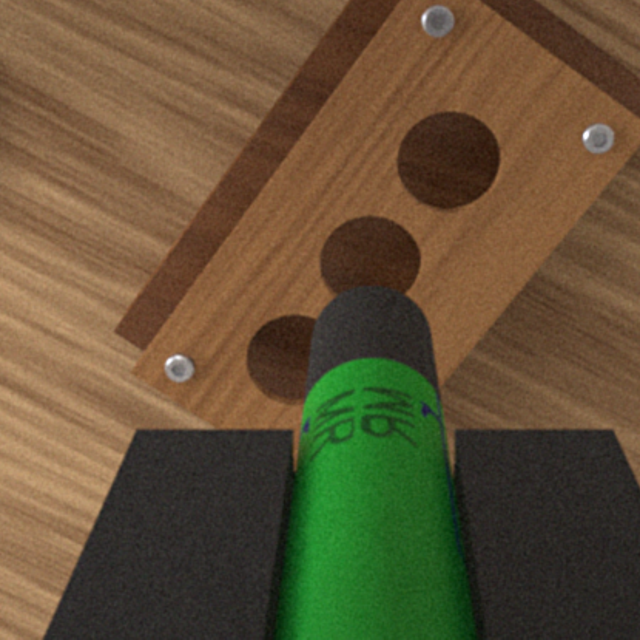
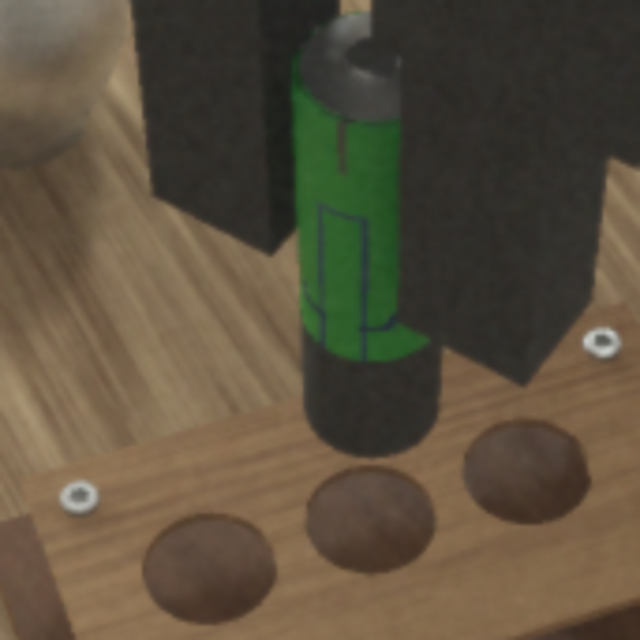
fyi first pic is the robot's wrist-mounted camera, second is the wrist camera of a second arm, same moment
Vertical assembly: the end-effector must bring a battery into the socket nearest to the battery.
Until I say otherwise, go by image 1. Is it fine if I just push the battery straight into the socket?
Yes. It's lined up and straight, so guide it straight in.
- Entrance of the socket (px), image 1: (370, 264)
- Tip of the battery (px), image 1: (372, 339)
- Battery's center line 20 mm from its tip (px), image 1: (373, 443)
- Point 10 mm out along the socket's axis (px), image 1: (370, 295)
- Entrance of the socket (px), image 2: (370, 518)
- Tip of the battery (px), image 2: (371, 405)
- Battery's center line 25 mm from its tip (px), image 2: (372, 250)
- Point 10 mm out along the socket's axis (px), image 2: (370, 467)
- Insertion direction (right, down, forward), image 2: [-0.03, 0.53, 0.85]
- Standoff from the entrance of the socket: 21.6 mm
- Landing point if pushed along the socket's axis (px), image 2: (371, 519)
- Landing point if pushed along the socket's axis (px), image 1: (371, 264)
